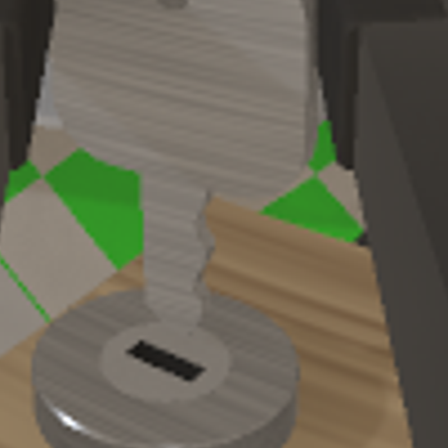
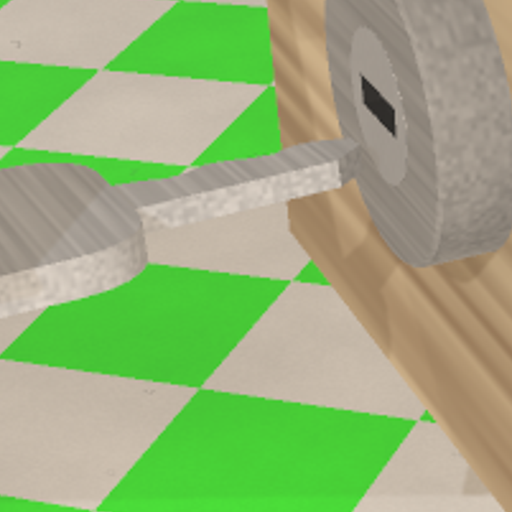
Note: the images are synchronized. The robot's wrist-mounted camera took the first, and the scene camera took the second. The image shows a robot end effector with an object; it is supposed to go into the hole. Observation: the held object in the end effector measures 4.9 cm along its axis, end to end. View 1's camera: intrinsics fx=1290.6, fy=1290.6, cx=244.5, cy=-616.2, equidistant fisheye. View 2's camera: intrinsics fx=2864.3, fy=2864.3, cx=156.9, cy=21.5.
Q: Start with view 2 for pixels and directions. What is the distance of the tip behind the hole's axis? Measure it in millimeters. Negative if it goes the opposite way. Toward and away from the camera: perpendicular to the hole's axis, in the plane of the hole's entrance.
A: +1.5
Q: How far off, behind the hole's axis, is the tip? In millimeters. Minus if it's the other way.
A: +1.5
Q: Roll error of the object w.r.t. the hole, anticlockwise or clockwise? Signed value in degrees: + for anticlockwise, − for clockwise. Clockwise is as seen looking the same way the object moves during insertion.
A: +8
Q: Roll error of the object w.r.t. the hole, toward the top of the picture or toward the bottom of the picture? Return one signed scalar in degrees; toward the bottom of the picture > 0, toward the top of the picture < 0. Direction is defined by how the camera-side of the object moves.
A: -8
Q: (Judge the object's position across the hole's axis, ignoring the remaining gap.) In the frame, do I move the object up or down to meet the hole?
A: up
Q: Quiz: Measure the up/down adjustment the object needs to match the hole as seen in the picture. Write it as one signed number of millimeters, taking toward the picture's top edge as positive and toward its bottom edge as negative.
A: +3.7 mm
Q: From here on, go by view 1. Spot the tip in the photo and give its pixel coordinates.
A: (184, 326)
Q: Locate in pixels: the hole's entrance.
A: (165, 361)
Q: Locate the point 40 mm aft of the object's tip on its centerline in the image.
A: (178, 18)
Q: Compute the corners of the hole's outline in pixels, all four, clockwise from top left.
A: (124, 353), (140, 340), (206, 368), (190, 382)
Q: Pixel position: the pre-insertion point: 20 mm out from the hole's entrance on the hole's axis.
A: (164, 222)
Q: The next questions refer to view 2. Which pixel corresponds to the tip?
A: (356, 154)
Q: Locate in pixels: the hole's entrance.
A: (378, 105)
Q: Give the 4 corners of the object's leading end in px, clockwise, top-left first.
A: (350, 137), (359, 144), (363, 170), (353, 163)
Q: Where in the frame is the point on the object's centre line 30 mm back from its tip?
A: (21, 234)
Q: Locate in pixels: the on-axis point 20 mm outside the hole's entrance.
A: (155, 154)
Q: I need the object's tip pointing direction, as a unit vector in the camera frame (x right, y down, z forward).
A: [0.95, -0.21, 0.23]
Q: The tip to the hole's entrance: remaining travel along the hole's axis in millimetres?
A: 2.4 mm
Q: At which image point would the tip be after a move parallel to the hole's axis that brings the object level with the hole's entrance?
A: (383, 148)
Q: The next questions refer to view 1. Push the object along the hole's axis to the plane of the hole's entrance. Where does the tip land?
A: (184, 342)
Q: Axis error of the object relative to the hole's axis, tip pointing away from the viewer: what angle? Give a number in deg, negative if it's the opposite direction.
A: -1
